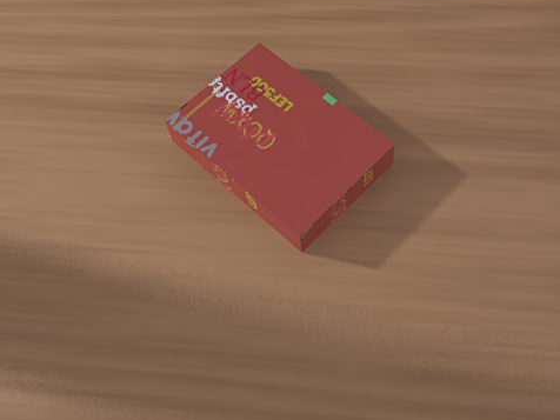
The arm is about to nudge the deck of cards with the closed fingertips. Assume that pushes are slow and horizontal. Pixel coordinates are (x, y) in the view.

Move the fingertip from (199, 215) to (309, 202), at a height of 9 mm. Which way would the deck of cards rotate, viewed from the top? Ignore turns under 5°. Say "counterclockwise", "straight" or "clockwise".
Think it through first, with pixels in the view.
In the view, it goes mostly right.
The center of mass is at (279, 142).
The push's line passes below the center of mass.
Pushing right, below the center of mass, turns it counterclockwise.
Answer: counterclockwise
